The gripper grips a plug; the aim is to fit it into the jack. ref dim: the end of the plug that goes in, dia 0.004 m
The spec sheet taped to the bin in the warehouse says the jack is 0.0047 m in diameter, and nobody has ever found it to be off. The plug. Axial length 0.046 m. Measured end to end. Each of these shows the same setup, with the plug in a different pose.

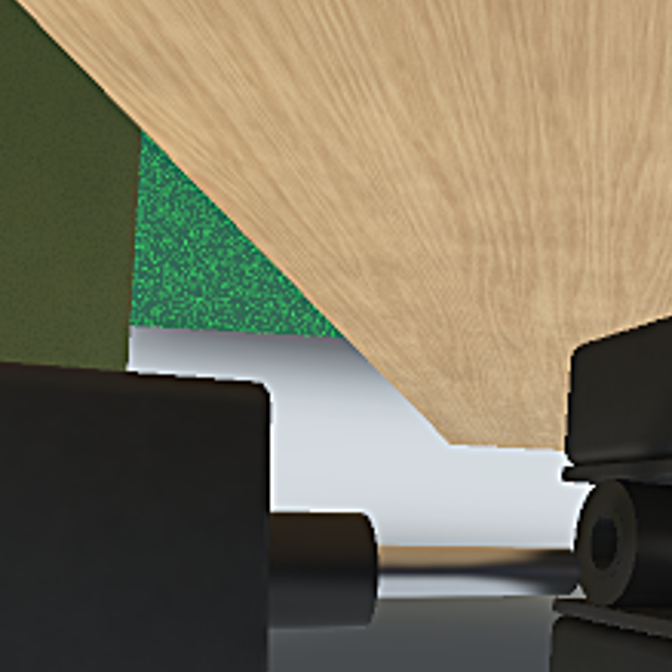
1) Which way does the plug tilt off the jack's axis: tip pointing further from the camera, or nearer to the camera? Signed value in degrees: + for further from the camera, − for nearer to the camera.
-1

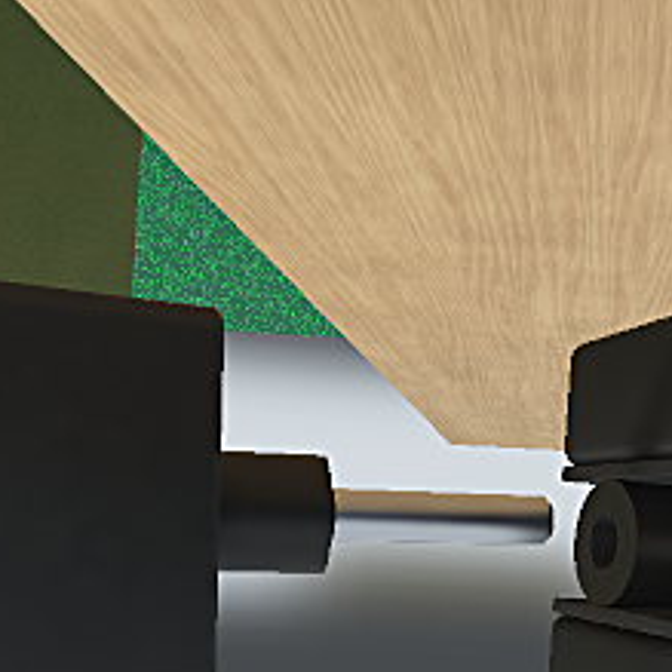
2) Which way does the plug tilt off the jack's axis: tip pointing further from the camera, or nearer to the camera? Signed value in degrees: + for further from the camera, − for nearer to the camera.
-6

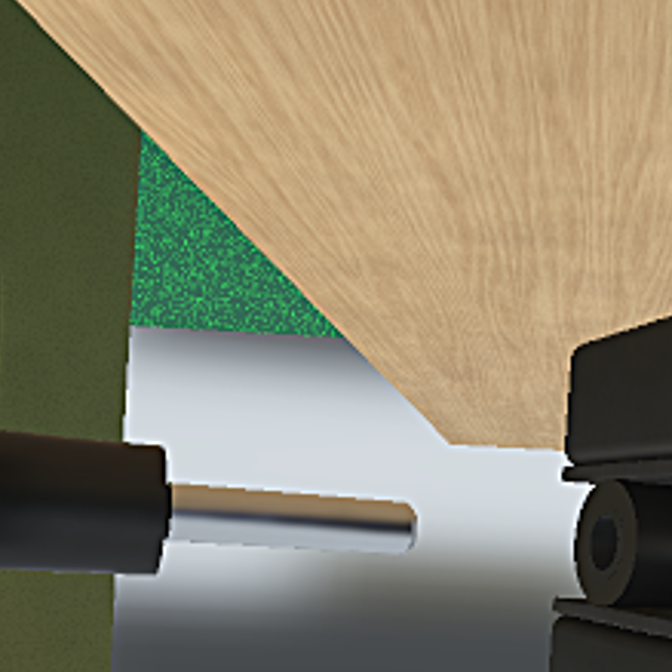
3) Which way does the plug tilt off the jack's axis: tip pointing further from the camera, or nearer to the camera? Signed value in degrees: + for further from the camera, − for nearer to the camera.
0

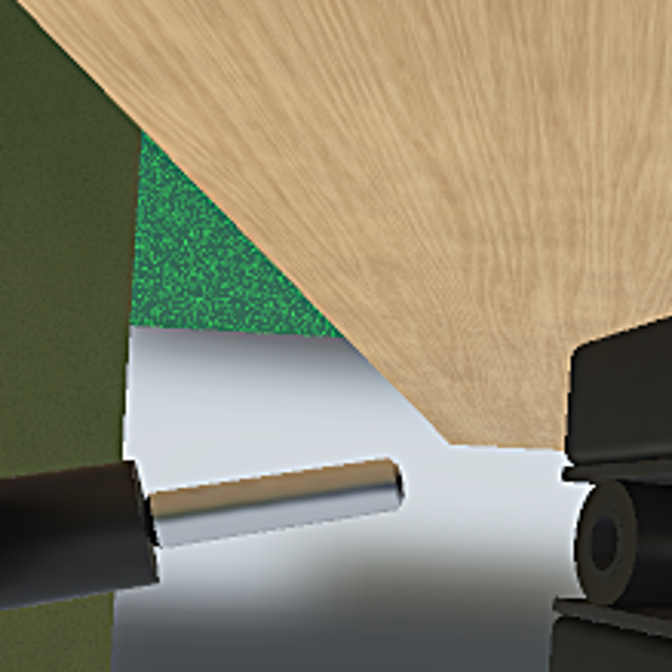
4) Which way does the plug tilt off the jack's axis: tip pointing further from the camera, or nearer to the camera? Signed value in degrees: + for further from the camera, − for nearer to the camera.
-9

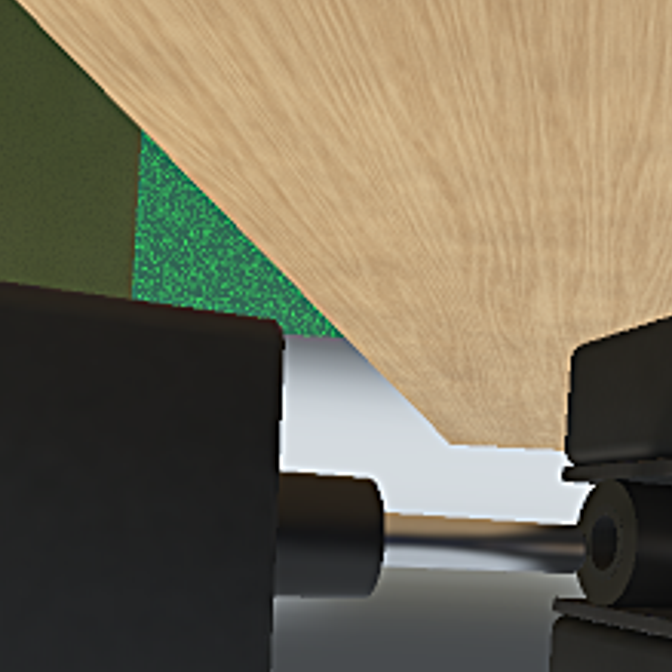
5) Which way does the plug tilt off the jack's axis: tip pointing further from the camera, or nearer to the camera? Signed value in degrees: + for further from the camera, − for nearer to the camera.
2

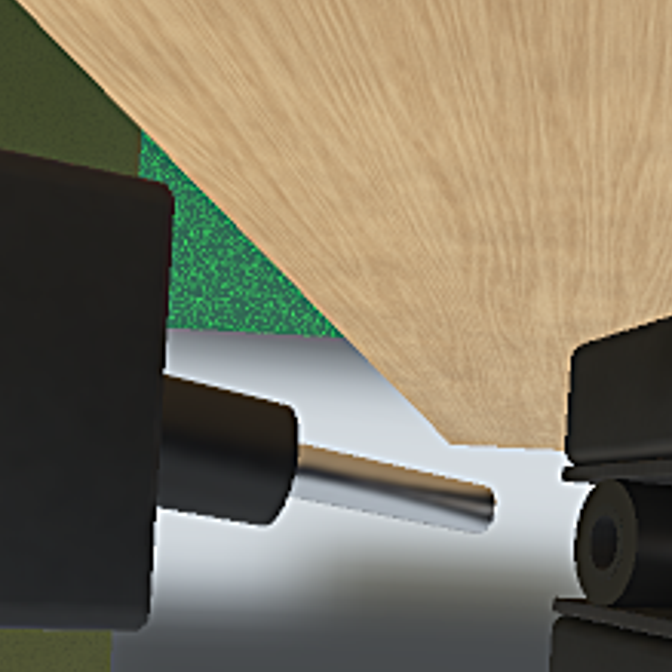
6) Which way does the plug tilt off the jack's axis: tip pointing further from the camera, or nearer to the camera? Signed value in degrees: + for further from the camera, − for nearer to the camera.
8

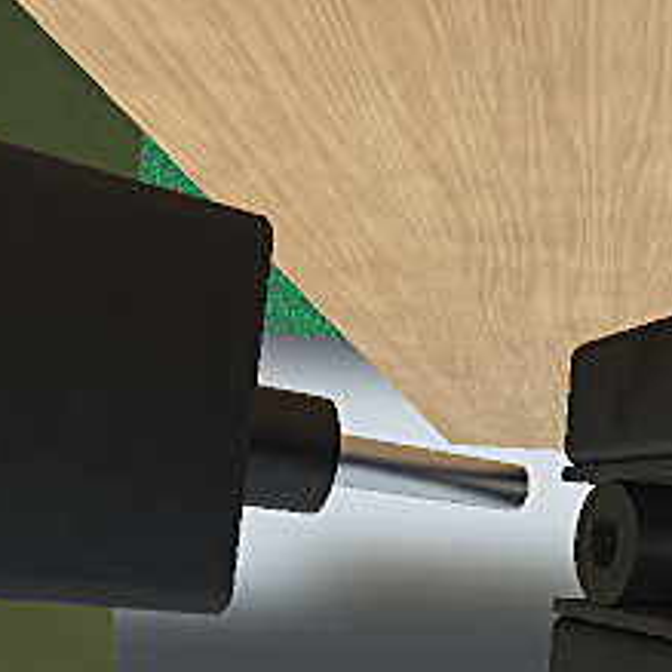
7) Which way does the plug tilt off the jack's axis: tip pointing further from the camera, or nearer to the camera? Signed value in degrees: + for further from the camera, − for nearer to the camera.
6

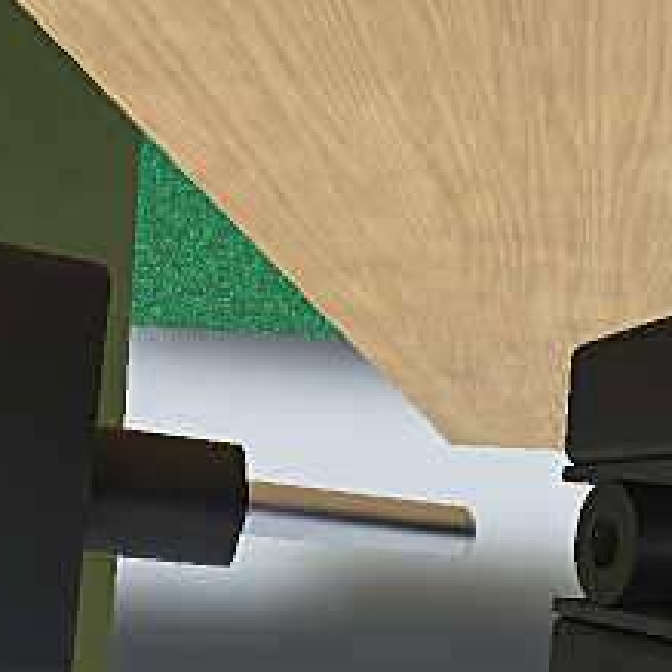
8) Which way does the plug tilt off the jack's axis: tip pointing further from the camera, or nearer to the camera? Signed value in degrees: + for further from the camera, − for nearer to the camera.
-1
